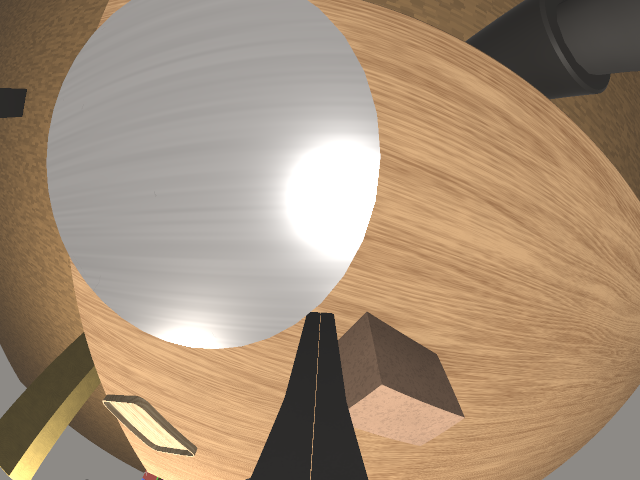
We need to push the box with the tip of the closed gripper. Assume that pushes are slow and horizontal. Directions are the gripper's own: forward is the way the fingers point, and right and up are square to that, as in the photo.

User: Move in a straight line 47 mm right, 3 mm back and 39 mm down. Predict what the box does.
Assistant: It slides, and turns clockwise by about 15° (seen from above).

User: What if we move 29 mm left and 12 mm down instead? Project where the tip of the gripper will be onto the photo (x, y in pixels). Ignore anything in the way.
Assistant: [266, 327]
